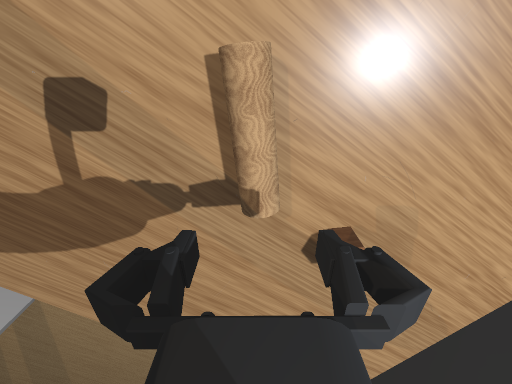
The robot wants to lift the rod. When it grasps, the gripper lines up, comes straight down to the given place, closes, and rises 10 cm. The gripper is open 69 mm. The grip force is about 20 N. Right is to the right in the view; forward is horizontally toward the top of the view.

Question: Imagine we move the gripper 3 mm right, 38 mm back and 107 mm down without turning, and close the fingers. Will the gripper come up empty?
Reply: No
